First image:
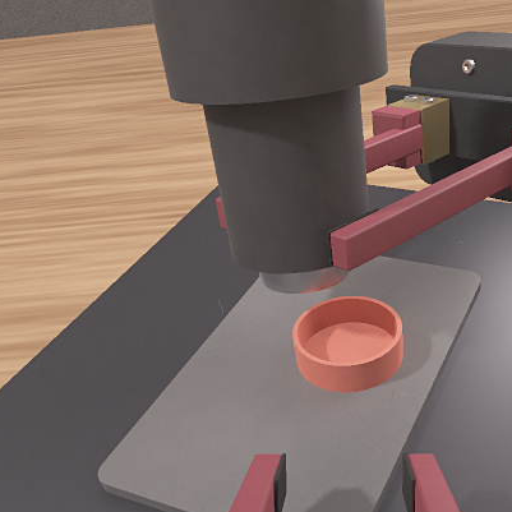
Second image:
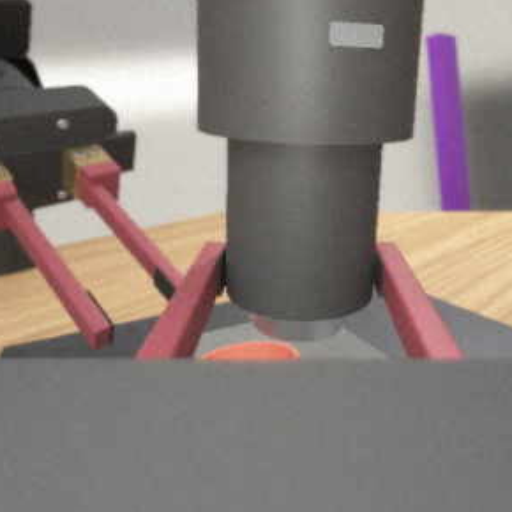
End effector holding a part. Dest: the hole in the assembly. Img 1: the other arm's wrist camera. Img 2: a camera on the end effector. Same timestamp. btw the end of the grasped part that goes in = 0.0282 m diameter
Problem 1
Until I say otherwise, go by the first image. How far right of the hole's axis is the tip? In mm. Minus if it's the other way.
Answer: -11
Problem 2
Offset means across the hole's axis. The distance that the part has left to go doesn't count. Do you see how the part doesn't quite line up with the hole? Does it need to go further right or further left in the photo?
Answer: It needs to go further right.
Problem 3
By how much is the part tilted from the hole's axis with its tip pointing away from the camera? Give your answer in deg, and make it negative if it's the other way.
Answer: -11
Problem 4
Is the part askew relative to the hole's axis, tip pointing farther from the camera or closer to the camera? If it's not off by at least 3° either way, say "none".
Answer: closer
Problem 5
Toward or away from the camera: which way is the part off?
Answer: Away from the camera
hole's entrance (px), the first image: (347, 329)
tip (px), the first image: (305, 275)
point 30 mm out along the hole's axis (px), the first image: (338, 244)
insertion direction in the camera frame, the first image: [0.08, 0.71, 0.70]
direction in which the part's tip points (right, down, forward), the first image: [0.10, 0.83, 0.54]
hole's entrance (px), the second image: (243, 362)
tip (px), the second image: (298, 320)
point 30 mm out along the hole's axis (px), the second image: (230, 264)
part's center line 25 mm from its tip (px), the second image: (301, 238)
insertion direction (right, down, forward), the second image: [0.11, 0.99, 0.08]
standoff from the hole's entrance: 12 mm
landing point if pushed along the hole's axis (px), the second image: (302, 357)
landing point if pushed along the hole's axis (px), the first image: (310, 305)
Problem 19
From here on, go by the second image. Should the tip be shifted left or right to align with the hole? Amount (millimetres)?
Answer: 18 mm left
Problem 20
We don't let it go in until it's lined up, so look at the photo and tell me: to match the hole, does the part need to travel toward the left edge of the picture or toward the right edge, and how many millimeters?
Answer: Toward the left edge, 18 mm
